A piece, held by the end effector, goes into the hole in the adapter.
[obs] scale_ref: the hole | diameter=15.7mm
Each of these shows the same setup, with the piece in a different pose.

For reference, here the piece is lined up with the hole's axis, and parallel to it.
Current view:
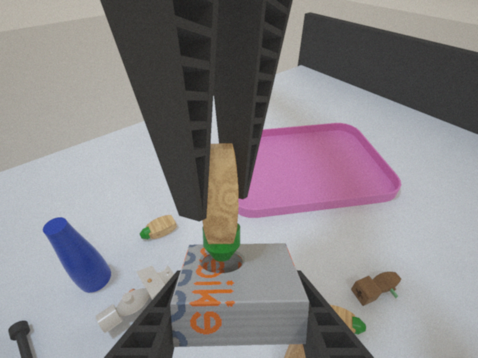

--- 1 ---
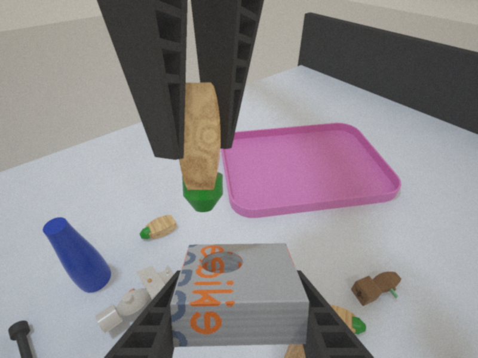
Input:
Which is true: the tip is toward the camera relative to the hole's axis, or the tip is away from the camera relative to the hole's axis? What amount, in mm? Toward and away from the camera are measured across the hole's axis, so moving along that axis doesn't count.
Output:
toward, 0.4 mm
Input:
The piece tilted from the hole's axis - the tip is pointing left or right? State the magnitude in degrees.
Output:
0°
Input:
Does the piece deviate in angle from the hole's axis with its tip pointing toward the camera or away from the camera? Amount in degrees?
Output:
0°
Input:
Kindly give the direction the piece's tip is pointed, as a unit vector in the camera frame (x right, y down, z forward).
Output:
[0.00, 0.97, 0.25]

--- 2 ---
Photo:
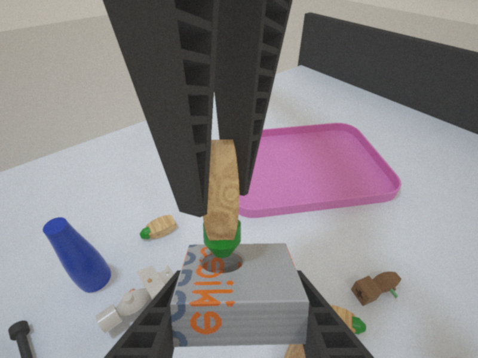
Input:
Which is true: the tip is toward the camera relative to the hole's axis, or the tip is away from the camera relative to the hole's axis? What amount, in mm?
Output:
0.0 mm
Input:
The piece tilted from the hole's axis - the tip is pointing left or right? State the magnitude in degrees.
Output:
0°
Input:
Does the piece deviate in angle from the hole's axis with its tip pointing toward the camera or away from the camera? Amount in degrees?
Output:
0°
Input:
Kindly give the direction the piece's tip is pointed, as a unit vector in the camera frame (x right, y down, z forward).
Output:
[0.00, 0.97, 0.25]

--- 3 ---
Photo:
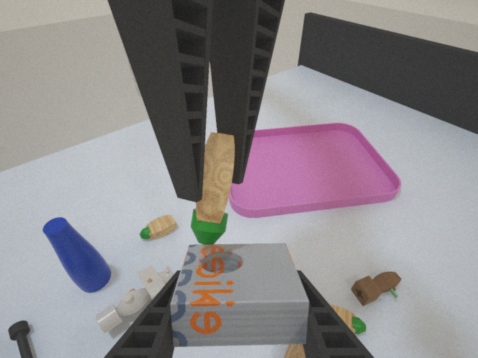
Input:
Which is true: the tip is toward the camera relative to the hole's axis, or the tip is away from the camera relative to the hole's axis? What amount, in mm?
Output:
away, 5.2 mm
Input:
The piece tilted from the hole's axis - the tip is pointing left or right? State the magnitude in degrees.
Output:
left, 11°
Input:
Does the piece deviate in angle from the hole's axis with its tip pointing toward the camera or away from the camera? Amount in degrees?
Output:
toward, 15°
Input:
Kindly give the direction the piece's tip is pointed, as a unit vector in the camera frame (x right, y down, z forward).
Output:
[-0.15, 0.99, -0.02]

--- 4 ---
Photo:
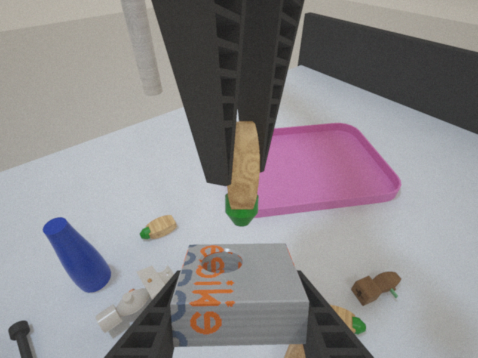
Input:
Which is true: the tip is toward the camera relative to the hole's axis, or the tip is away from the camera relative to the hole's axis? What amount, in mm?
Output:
away, 14.6 mm
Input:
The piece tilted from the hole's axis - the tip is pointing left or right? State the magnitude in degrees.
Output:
left, 1°
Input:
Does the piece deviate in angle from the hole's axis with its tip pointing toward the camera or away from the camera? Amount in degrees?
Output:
away, 1°
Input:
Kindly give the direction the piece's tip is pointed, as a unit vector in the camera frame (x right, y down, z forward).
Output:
[-0.01, 0.96, 0.26]
